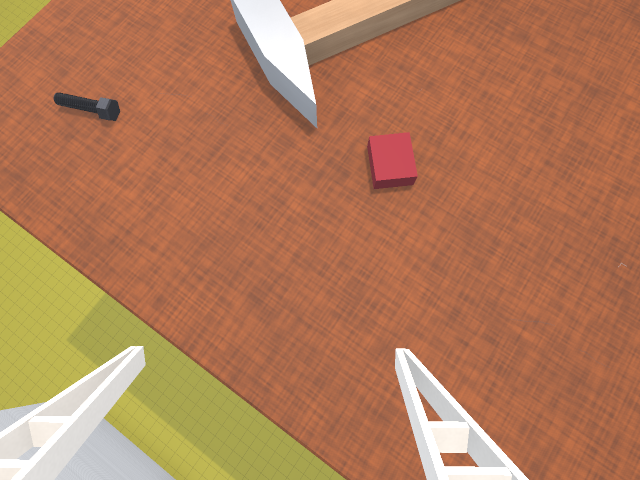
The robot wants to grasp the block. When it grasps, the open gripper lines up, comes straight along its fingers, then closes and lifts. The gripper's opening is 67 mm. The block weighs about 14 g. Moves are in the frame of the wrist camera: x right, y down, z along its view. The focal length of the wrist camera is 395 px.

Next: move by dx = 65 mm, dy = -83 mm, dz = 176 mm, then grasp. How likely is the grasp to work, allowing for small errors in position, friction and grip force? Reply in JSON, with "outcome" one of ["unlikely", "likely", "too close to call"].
{"outcome": "too close to call"}
